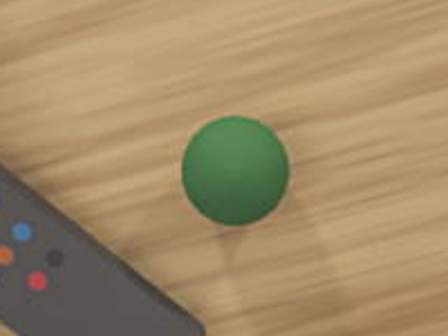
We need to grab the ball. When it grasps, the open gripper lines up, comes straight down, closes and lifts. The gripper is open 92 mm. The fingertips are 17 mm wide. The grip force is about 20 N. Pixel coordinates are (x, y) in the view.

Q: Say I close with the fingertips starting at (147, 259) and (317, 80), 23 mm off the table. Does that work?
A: Yes
